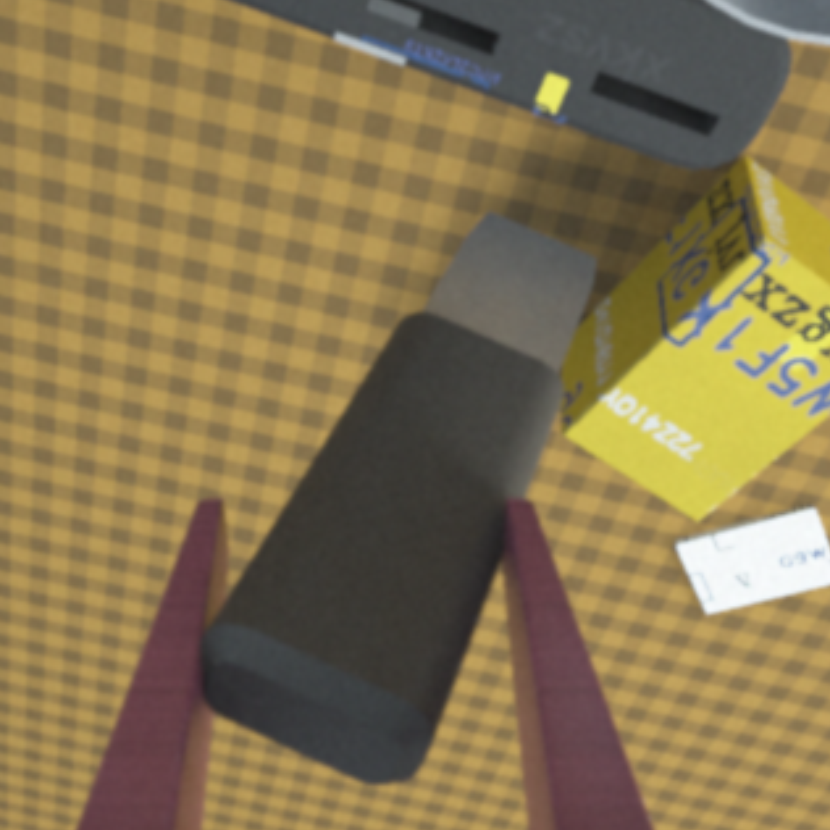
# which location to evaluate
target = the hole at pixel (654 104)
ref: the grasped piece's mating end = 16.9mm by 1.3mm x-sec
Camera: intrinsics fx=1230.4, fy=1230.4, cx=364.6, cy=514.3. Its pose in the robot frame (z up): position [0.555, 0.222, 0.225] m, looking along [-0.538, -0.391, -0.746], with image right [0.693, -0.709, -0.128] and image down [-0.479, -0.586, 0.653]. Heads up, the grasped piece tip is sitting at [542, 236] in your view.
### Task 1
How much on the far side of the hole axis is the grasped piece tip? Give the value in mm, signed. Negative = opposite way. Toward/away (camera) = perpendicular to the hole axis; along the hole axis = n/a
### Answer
4
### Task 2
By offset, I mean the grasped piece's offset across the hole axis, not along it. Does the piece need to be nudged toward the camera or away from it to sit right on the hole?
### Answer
Toward it
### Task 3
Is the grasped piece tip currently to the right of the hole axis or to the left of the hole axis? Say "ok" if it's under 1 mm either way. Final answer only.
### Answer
left
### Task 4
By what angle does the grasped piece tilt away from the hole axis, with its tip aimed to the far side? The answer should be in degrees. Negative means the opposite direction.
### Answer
4
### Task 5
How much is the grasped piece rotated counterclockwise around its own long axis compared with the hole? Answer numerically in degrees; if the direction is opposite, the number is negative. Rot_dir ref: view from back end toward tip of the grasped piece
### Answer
2
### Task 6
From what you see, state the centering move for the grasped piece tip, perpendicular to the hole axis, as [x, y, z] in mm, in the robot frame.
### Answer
[15.1, -6.2, 0.0]
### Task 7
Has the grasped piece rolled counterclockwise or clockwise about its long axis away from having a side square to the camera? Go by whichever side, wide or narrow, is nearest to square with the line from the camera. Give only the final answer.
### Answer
counterclockwise
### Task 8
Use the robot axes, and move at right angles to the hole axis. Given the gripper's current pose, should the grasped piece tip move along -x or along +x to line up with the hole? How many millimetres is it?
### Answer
+x, 15 mm
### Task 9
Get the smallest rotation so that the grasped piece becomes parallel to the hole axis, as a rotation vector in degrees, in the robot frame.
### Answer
[10, 6, 0]
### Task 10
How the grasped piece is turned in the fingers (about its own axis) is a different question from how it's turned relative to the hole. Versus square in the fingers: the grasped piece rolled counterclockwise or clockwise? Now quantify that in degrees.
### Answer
clockwise, 17 deg
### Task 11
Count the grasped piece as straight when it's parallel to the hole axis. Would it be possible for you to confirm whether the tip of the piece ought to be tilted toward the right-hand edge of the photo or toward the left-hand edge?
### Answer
It ought to be tilted toward the left-hand edge.
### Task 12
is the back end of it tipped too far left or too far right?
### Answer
left
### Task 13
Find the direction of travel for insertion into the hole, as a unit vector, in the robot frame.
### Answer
[0.00, 0.00, -1.00]
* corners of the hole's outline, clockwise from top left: [598, 70], [720, 116], [709, 137], [588, 92]
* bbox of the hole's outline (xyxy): [588, 70, 720, 137]
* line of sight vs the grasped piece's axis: 27 deg
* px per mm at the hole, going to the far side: 6.7
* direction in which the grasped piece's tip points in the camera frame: [0.31, -0.59, 0.74]
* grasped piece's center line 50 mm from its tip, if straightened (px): [531, 475]
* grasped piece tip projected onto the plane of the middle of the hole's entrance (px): [546, 141]
